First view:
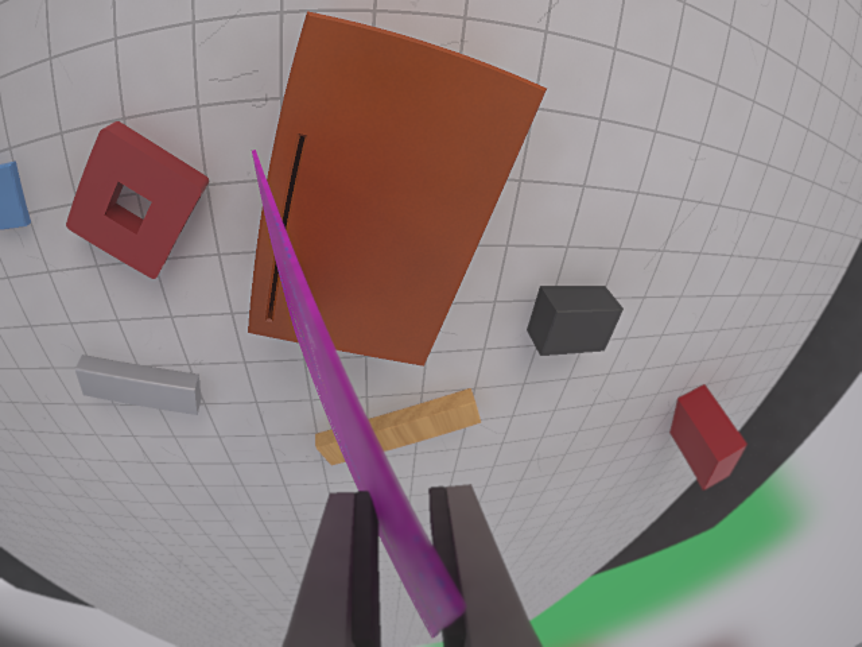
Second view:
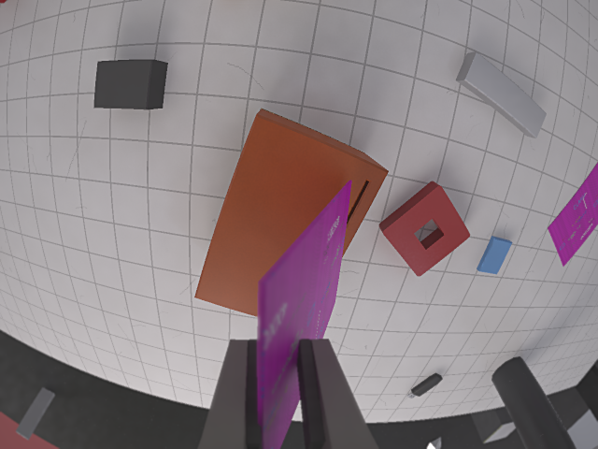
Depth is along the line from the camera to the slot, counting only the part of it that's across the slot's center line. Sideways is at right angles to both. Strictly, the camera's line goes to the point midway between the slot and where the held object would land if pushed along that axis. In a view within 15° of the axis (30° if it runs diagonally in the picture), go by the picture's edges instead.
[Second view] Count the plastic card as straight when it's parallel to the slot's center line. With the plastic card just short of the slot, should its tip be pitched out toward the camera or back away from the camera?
Out toward the camera

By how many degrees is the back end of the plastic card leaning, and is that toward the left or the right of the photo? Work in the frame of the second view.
15°, toward the left.

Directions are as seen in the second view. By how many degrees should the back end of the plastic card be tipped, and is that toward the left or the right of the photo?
15°, toward the right.

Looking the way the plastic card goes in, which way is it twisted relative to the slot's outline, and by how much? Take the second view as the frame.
Counterclockwise, 20°
